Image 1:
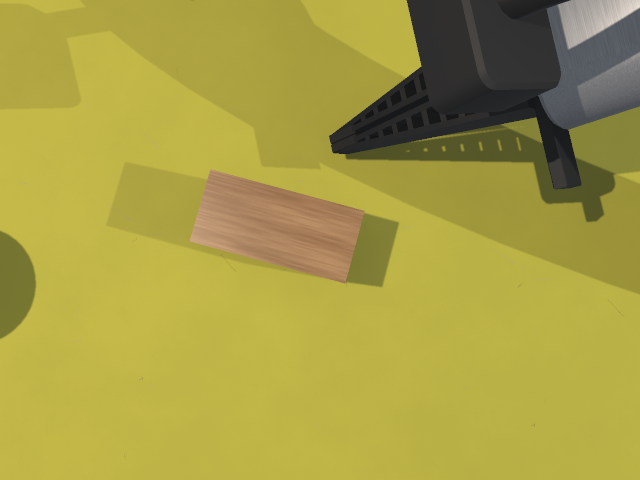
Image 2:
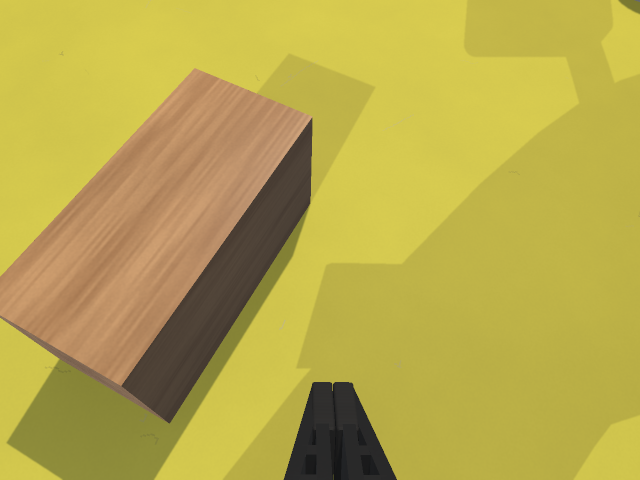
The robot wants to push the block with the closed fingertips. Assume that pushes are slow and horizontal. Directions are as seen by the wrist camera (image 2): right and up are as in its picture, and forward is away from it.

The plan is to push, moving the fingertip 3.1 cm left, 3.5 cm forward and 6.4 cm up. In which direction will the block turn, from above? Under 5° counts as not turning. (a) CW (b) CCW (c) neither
b

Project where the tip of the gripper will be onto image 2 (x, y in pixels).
[243, 193]

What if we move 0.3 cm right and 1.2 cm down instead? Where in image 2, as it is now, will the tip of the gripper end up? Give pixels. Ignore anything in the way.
[342, 450]

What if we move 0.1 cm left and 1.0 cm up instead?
[327, 372]
